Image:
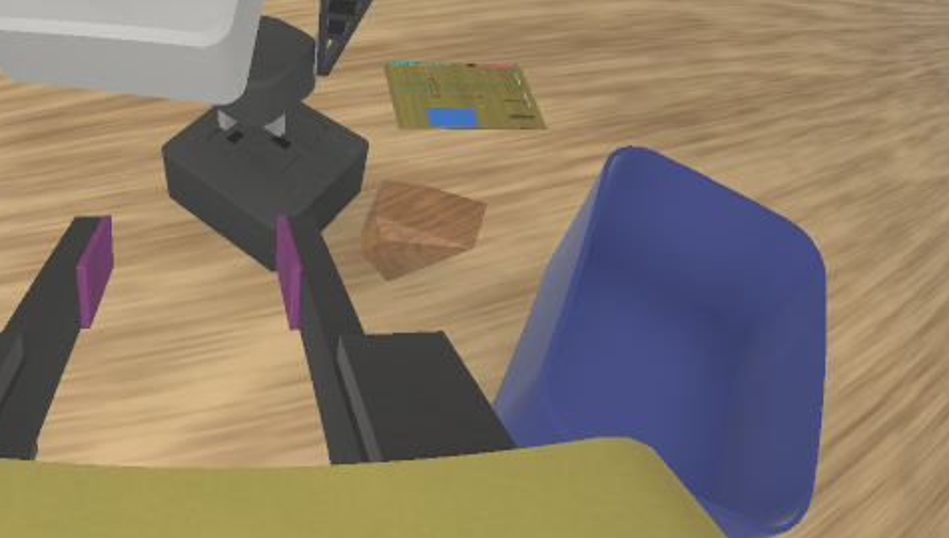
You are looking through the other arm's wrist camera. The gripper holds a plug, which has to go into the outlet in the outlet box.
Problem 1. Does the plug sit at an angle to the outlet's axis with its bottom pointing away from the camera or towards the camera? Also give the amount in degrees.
0°

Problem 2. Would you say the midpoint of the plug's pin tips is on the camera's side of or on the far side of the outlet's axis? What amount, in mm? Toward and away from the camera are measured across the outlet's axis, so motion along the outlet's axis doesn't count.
camera's side, 3 mm

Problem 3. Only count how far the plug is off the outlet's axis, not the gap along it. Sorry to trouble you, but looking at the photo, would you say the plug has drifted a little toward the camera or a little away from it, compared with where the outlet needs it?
toward

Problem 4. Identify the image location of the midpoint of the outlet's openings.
(268, 133)

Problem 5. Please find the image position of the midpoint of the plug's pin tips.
(261, 122)

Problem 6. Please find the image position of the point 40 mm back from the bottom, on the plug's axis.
(260, 48)

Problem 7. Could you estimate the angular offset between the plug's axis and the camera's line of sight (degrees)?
46°

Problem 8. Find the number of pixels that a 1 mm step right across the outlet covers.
2.3

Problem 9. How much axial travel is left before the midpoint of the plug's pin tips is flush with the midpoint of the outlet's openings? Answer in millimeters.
10 mm
